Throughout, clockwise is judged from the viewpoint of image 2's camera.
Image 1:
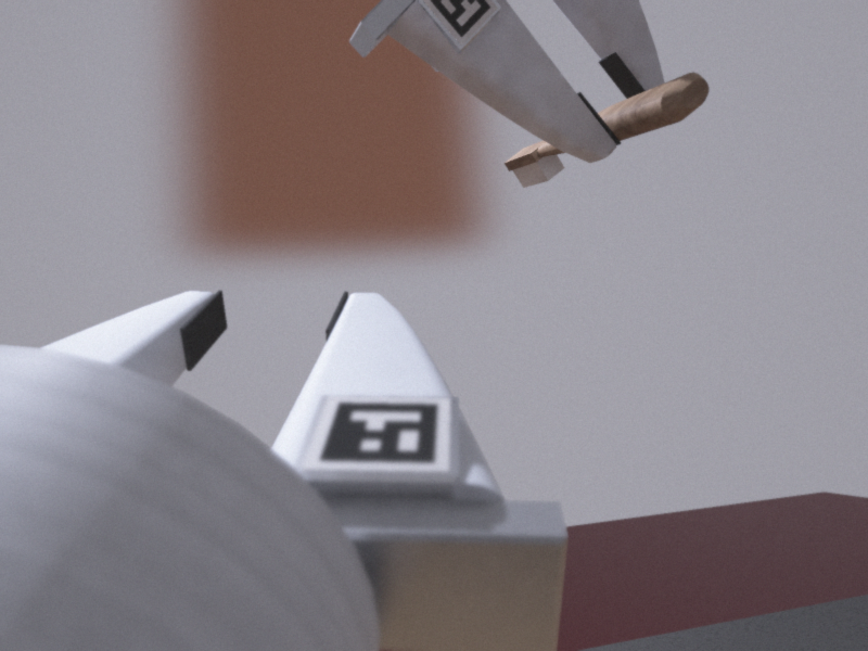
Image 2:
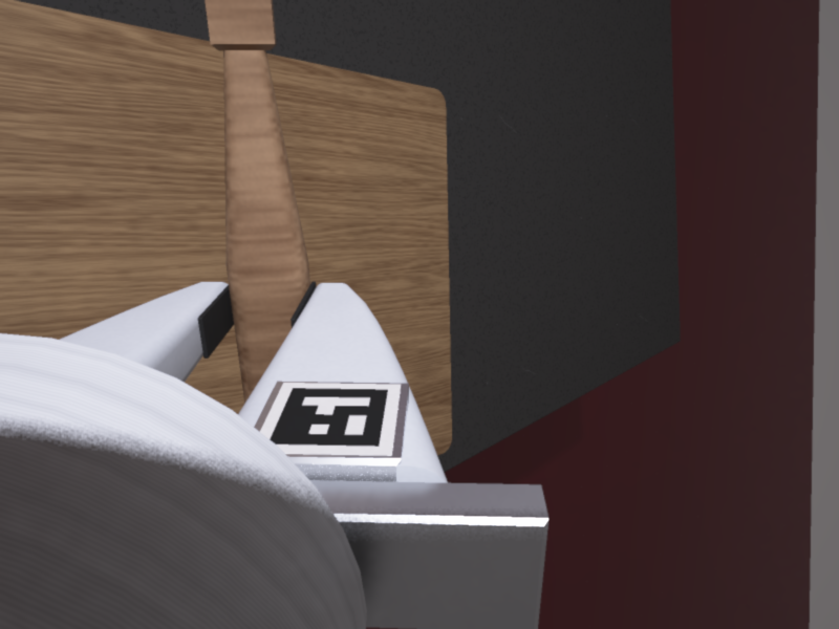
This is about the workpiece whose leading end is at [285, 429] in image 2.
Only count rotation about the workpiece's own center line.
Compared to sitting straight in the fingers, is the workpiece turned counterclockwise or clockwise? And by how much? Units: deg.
counterclockwise, 10.2°

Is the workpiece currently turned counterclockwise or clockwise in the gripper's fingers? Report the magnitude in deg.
counterclockwise, 10.2°
